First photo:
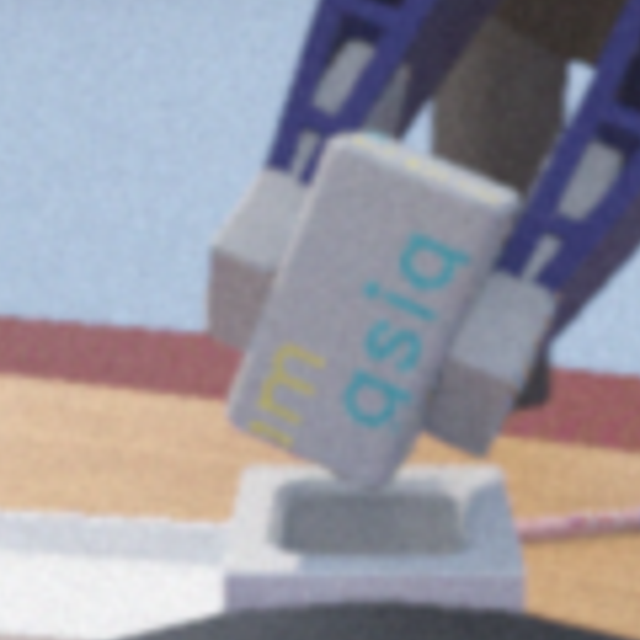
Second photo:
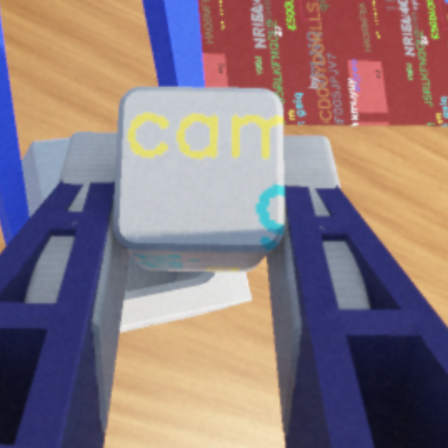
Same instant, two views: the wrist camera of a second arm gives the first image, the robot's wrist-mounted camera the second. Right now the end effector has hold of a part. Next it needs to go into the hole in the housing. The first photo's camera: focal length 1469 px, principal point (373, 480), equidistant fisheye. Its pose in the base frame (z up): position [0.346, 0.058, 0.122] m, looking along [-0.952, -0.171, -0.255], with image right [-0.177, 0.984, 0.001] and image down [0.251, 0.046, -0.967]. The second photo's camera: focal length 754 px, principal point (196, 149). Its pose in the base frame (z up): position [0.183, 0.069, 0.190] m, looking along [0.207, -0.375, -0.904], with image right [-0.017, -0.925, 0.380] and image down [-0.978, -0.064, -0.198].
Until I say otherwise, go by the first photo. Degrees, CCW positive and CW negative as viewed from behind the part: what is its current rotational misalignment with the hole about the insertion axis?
-14°
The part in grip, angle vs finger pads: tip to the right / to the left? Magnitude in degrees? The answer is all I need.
0°
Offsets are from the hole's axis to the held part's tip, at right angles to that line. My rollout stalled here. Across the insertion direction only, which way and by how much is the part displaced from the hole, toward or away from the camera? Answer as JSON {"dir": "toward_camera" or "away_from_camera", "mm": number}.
{"dir": "away_from_camera", "mm": 0.9}
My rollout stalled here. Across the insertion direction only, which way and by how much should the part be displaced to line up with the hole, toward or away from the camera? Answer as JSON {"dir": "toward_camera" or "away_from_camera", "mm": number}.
{"dir": "toward_camera", "mm": 0.9}
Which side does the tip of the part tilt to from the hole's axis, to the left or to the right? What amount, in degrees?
Left, 22°
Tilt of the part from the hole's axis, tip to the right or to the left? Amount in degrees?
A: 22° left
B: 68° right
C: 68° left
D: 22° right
A
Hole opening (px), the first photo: (373, 514)
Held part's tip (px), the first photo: (319, 438)
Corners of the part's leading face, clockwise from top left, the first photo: (223, 423), (270, 389), (407, 452), (374, 493)
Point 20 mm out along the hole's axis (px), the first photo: (373, 334)
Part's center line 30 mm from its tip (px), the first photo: (426, 178)
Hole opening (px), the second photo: (145, 222)
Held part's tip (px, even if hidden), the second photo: (198, 209)
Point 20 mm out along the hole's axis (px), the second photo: (190, 190)
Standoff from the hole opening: 8.4 mm
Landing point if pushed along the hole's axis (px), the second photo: (179, 221)
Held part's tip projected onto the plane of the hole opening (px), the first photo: (320, 511)
